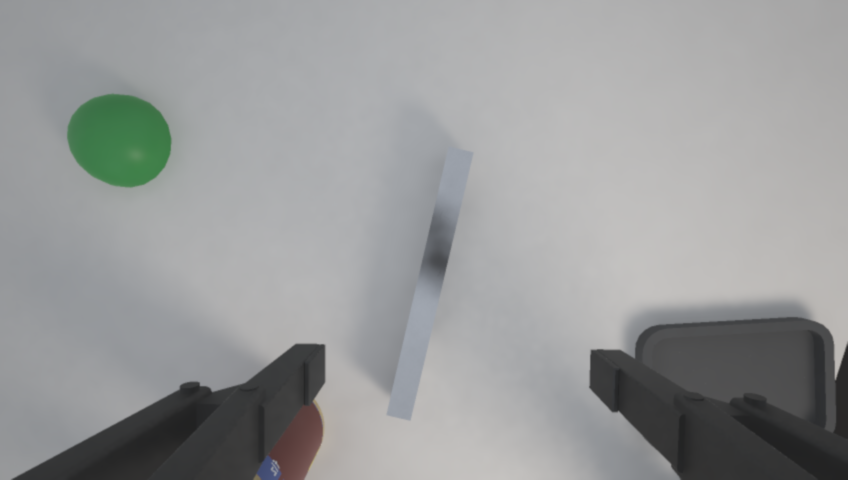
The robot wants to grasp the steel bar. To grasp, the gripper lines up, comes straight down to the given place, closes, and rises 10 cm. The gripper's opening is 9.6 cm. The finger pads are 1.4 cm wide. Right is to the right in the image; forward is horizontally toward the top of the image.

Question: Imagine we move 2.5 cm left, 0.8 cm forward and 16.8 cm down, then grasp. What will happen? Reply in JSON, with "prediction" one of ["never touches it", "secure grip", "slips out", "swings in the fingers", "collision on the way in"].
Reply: {"prediction": "secure grip"}

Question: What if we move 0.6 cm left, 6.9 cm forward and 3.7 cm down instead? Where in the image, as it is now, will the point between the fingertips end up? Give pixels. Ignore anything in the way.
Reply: [439, 183]

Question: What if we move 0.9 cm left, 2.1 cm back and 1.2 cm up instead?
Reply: [431, 437]

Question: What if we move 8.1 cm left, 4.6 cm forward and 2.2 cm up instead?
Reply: [199, 243]

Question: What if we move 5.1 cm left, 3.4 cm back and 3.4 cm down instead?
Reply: [339, 414]

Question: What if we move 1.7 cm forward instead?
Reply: [456, 318]

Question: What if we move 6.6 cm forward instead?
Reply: [457, 184]

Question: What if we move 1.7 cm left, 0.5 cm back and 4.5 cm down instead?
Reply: [415, 343]

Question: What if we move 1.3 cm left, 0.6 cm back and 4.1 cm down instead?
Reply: [423, 349]
